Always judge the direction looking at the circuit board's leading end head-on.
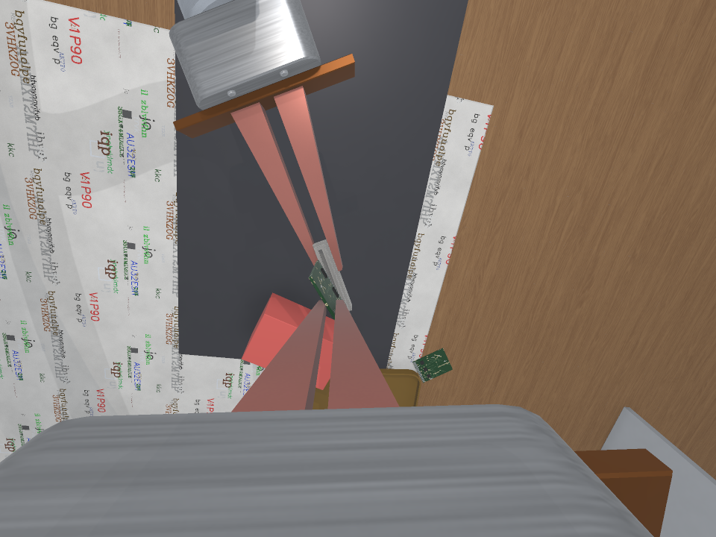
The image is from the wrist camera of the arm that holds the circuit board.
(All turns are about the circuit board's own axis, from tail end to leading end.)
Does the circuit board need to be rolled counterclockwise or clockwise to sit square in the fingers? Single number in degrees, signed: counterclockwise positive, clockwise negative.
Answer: +29
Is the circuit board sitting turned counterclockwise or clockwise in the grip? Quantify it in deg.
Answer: 29° clockwise
